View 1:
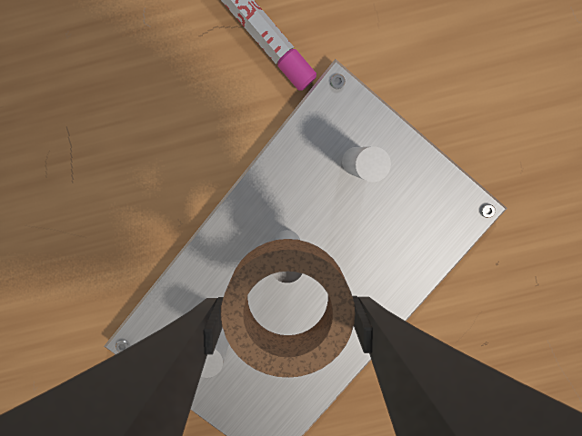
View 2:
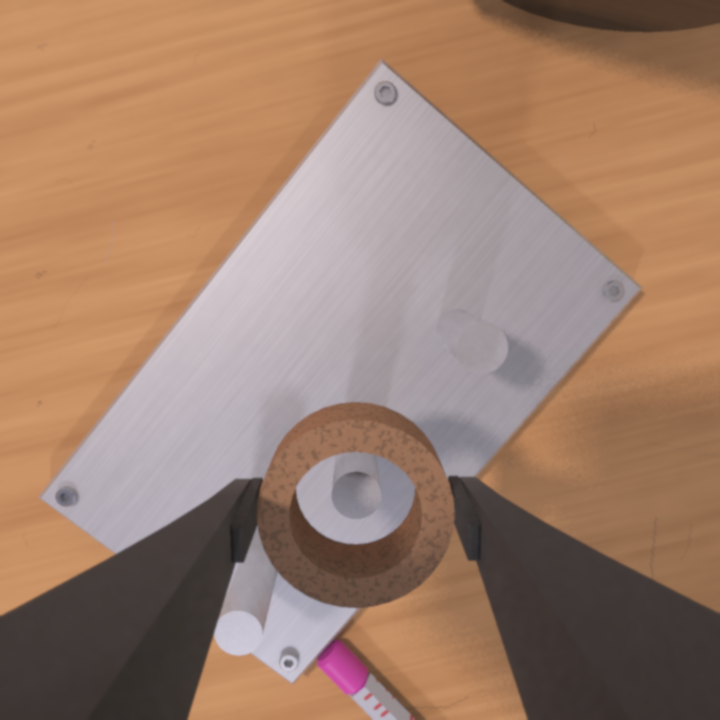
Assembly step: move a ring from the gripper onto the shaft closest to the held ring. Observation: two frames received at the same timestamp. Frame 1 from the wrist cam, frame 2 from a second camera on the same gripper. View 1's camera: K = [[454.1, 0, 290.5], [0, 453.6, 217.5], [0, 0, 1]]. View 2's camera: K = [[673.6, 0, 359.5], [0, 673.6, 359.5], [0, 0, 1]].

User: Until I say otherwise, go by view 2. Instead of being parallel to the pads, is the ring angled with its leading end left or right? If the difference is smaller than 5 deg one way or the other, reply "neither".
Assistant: neither

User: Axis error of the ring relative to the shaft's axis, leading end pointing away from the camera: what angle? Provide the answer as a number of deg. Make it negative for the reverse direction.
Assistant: 0

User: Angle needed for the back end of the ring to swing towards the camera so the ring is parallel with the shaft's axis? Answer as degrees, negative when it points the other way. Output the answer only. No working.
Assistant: 0

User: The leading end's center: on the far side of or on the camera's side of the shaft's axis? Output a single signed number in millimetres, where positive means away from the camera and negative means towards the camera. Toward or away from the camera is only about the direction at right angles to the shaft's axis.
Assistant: -5.5

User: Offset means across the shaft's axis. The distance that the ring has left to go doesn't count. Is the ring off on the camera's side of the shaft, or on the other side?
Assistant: the camera's side
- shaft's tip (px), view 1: [287, 266]
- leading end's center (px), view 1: [287, 297]
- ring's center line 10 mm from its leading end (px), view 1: [288, 310]
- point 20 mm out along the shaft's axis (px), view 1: [287, 287]
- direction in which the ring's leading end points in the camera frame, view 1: [-0.01, -0.15, 0.99]
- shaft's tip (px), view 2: [356, 495]
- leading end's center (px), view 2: [355, 487]
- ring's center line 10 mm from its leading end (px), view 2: [355, 508]
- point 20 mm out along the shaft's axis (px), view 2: [356, 537]
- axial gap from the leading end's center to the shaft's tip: 10.9 mm
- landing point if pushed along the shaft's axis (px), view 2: [355, 468]
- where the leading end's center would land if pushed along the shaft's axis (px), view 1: [287, 284]

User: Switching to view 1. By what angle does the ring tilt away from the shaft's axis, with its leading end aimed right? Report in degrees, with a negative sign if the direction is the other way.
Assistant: 0
